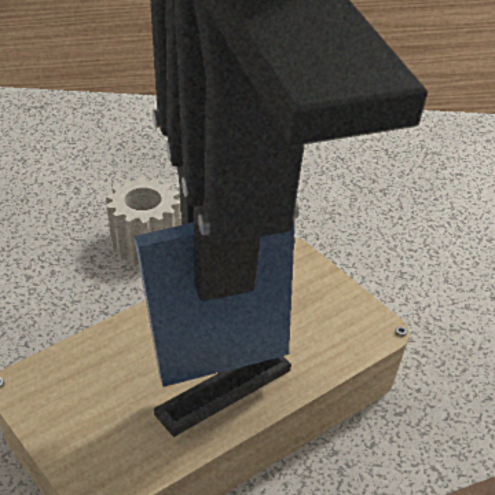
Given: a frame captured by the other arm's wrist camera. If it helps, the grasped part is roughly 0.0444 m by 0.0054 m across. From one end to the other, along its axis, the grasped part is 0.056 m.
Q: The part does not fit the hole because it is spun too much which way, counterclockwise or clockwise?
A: clockwise
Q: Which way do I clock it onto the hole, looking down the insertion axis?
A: Counterclockwise
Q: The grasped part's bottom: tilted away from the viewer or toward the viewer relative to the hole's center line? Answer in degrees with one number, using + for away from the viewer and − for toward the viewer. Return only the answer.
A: -0.3
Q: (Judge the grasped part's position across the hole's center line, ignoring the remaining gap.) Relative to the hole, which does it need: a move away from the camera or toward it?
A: toward
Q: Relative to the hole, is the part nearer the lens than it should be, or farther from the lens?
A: Farther
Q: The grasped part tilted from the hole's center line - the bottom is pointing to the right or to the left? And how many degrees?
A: Right, 4.2°
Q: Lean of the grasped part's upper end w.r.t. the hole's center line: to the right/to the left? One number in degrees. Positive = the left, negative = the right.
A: 4.2
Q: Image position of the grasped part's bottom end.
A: (224, 365)
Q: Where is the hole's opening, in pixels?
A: (224, 384)
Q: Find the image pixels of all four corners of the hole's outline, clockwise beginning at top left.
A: (164, 408), (269, 351), (280, 361), (175, 420)
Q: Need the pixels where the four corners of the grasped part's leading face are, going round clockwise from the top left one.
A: (159, 376), (283, 344), (289, 355), (162, 387)
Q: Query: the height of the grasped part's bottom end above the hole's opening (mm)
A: 7 mm
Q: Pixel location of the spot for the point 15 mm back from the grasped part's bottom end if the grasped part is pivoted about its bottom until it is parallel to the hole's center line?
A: (225, 333)
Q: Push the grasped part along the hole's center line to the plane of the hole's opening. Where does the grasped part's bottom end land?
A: (223, 379)
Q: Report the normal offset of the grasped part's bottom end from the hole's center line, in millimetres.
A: 3 mm
